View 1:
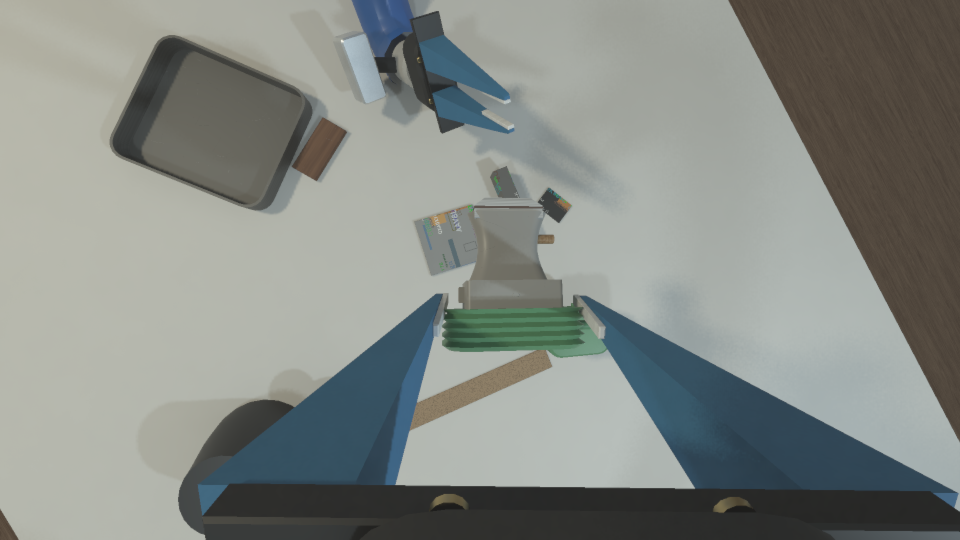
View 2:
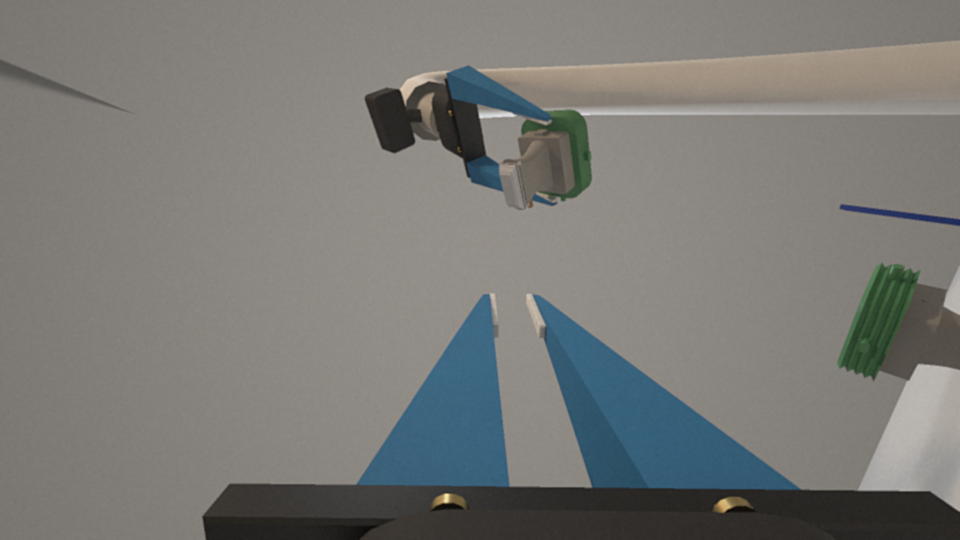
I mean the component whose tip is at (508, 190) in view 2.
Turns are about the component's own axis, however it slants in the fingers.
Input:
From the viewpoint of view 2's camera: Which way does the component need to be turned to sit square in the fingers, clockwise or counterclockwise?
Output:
Clockwise

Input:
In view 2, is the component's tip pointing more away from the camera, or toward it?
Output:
Toward
